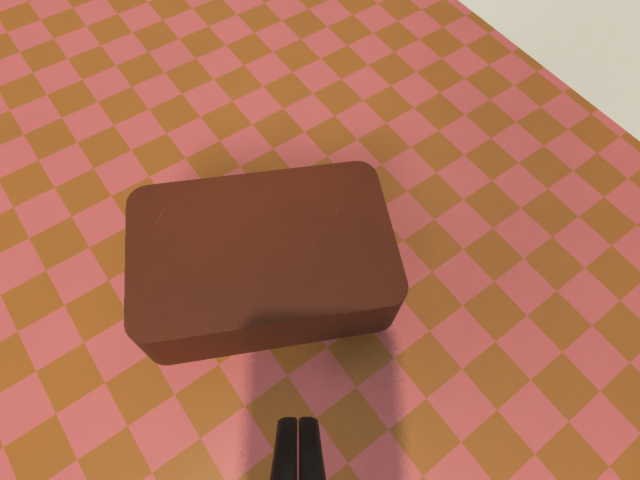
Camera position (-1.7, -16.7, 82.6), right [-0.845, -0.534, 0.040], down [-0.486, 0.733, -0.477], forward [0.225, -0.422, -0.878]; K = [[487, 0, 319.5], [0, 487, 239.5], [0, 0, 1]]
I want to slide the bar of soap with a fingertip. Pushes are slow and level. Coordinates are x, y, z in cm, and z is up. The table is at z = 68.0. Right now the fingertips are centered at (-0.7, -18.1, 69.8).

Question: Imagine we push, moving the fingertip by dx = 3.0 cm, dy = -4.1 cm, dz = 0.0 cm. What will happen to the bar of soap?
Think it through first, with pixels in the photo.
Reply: The push goes from (297, 423) to (291, 243).
In the photo, it goes mostly up.
The center of mass is at (264, 259). Projected to the push's height, it's at (263, 249).
The push's line passes right of the center of mass.
Pushing up, right of the center of mass, turns it counterclockwise.
Answer: It slides, and turns counterclockwise by about 15° (seen from above).
